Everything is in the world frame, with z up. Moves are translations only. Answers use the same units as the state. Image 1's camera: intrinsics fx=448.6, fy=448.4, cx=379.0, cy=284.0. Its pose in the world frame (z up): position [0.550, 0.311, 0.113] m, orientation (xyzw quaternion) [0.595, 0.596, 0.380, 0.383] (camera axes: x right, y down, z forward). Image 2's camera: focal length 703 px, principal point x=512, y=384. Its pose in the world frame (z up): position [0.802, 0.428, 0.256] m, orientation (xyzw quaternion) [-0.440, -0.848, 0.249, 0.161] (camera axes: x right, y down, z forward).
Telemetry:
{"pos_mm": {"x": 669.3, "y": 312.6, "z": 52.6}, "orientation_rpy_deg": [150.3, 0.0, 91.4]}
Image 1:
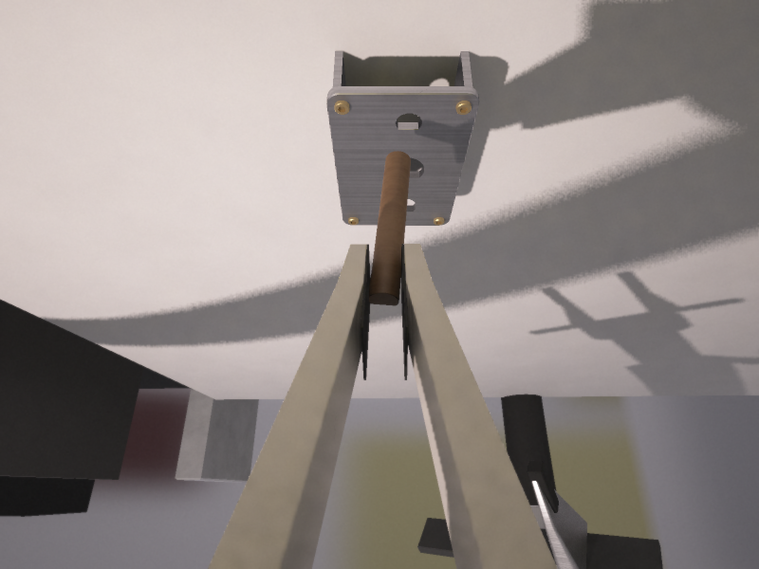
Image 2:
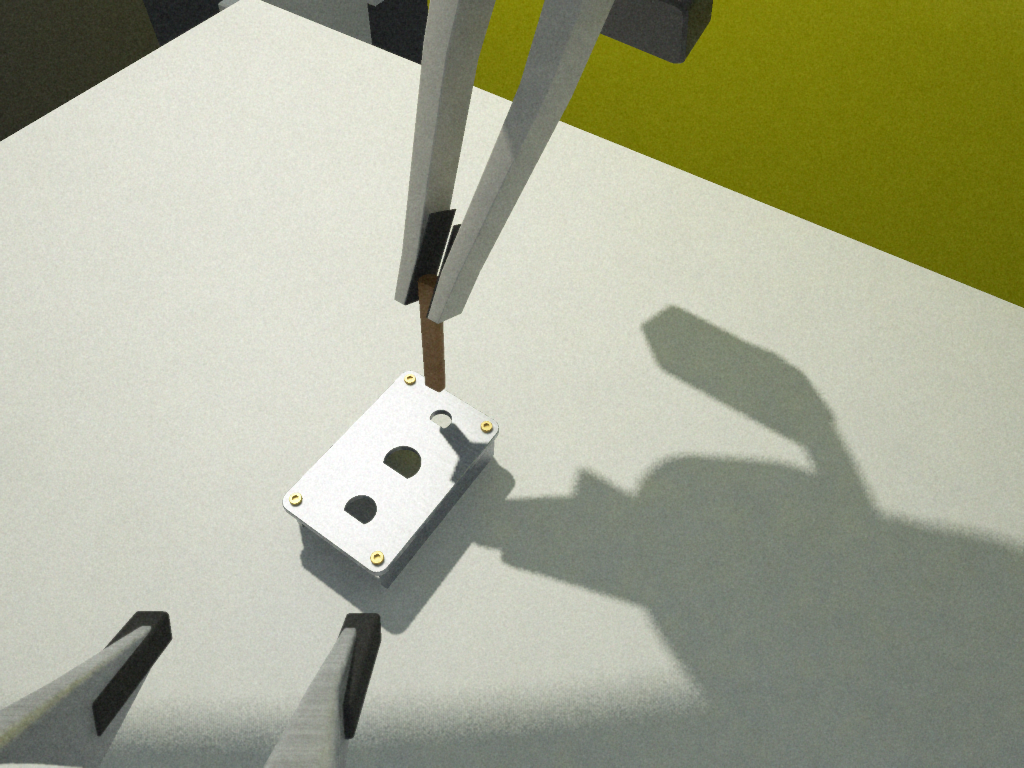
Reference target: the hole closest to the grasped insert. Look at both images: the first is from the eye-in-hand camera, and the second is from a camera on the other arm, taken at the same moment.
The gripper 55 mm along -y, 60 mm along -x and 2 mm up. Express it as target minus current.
{"x": -60.0, "y": -55.0, "z": 2.0}
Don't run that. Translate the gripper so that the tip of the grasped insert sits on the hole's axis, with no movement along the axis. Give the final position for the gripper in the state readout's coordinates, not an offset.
{"x": 671.9, "y": 316.9, "z": 52.6}
